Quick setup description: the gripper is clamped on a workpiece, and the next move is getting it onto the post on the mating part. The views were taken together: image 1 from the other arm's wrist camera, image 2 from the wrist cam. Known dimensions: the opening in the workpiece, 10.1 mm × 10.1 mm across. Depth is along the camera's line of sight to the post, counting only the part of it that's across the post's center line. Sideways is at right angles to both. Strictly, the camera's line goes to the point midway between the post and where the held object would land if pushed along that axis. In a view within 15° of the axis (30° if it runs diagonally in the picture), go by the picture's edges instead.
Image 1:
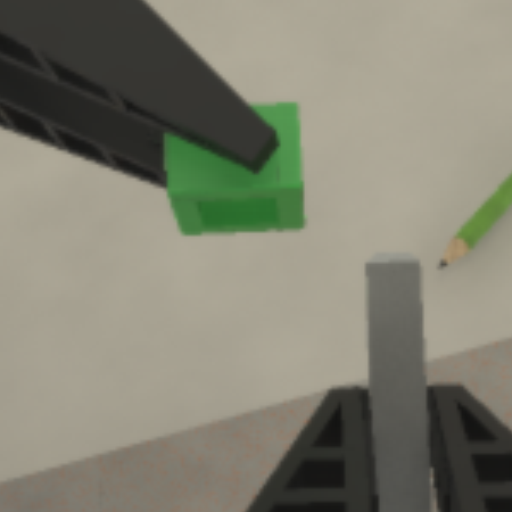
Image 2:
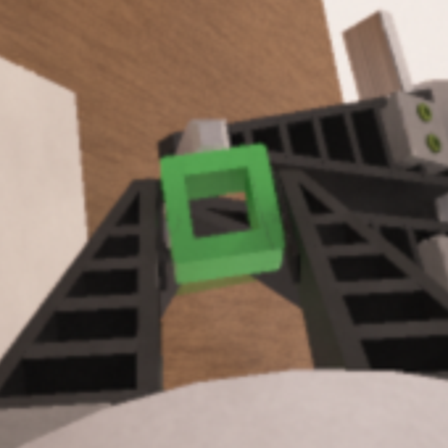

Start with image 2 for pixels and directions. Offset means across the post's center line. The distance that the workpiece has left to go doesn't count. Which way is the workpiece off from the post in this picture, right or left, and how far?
Right, 8 mm

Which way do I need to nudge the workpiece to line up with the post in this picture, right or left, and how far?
Left, 8 mm

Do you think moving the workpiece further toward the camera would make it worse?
Yes

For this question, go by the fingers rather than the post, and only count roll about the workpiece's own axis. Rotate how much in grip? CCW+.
-4.9°

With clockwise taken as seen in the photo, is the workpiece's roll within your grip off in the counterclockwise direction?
Yes

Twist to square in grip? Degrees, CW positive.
+4.9°

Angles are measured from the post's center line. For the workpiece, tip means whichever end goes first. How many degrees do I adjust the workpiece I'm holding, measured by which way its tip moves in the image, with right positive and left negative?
-8.4°

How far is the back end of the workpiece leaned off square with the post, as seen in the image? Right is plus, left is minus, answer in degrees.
-8.4°

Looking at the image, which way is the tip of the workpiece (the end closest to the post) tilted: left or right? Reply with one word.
right

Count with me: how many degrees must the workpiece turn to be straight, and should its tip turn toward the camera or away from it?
7.4 degrees, toward the camera.

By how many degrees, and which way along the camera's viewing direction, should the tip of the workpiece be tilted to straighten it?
7.4° toward the camera

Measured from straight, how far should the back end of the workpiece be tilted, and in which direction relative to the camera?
7.4°, away from the camera
